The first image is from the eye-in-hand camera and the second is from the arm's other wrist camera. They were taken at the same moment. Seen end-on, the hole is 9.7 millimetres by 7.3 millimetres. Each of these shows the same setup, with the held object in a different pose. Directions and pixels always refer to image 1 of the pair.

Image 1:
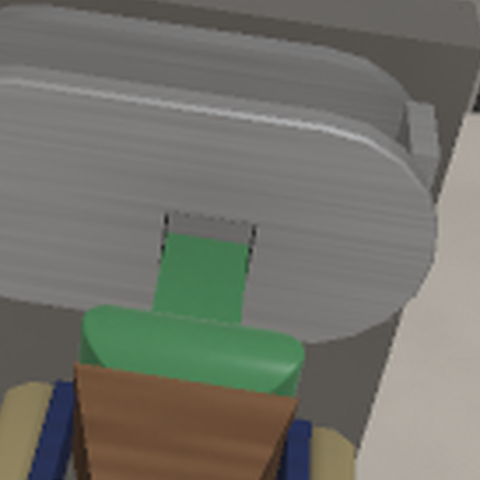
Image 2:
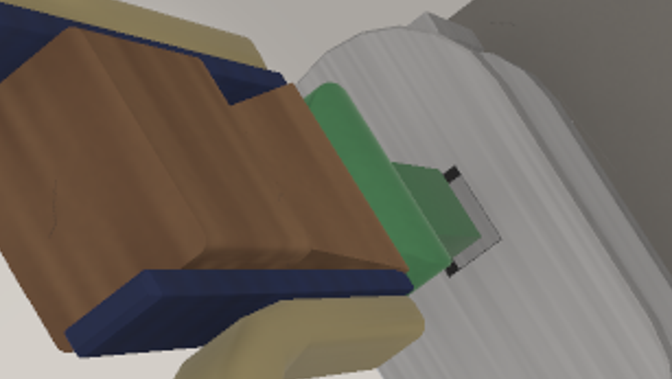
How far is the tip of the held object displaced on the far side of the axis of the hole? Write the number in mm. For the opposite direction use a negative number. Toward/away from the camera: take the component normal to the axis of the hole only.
0.0
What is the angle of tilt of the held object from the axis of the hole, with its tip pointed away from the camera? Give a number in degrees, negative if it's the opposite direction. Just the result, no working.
0
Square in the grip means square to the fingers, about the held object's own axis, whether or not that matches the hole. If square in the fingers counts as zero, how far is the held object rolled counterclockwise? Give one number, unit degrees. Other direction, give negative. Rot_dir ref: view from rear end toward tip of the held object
0
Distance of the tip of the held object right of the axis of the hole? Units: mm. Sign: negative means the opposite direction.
0.0
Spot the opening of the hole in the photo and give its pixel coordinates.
(207, 245)
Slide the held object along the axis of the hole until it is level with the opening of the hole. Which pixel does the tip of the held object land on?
(207, 245)

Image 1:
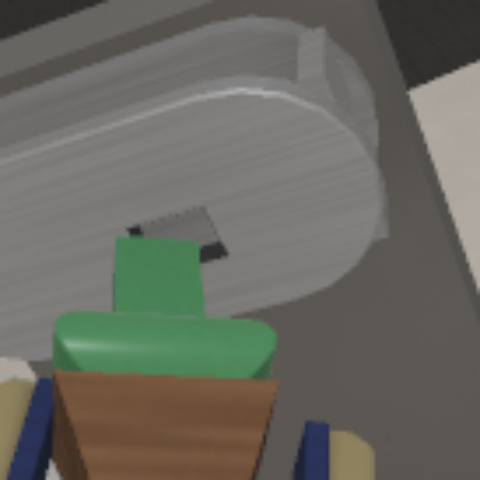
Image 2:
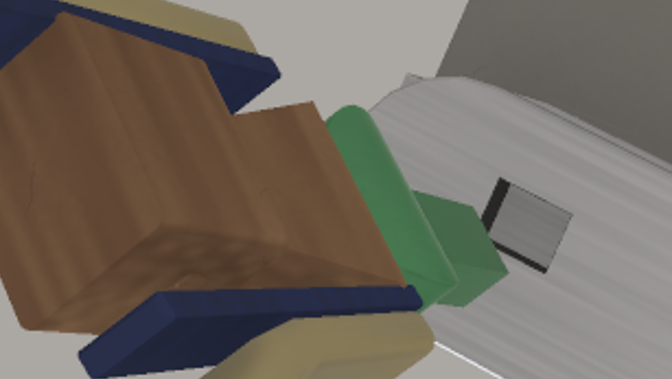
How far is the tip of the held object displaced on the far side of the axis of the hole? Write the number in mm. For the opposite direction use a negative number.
-3.6
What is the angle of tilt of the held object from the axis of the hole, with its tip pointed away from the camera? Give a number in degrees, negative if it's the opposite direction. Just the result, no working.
3
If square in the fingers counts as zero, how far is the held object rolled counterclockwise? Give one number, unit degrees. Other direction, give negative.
0
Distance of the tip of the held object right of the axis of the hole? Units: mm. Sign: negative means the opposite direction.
-2.2
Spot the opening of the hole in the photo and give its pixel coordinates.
(177, 242)
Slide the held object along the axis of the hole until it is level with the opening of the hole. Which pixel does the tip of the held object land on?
(164, 214)
